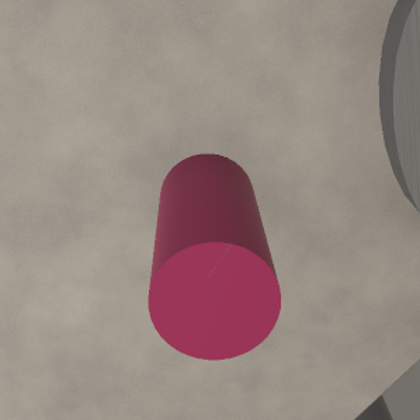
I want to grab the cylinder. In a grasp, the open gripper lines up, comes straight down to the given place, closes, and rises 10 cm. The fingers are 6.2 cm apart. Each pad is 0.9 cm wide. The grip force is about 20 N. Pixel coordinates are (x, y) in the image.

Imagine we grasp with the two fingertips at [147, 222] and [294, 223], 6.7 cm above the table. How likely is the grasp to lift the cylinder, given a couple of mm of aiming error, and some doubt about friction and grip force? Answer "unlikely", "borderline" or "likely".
borderline
